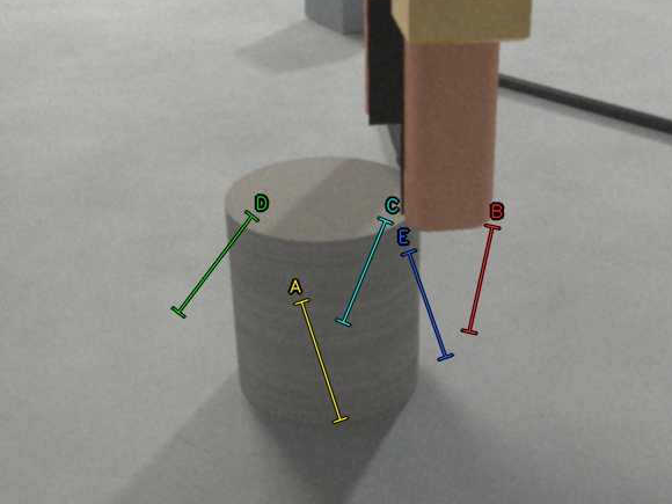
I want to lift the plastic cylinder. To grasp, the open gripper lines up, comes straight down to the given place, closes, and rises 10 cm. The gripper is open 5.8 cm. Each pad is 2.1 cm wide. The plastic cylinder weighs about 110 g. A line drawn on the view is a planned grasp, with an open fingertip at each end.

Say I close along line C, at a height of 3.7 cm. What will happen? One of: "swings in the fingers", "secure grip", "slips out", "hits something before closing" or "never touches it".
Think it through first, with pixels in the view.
Open fingertips: (343, 322) and (385, 220)
Way in: clear.
The fingers overlap it by 2.1 cm from their tips.
Width at the pads: 5.2 cm
Once gripped, the pads press on it about 5° from head-on.
Weight: about 110 g
Center of mass: (326, 288), 1.1 cm horizontally from the middle of where it's gripped
The pads can hold that.
Answer: secure grip
